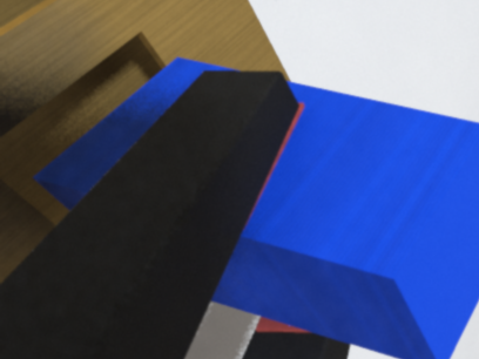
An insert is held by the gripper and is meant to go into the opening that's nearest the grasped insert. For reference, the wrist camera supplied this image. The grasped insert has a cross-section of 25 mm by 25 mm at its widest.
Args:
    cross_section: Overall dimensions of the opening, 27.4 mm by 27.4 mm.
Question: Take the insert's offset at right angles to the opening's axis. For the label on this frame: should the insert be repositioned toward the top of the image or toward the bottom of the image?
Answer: Top

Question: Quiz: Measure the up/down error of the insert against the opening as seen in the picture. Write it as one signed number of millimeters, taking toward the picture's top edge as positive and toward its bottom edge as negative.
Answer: -1.1 mm
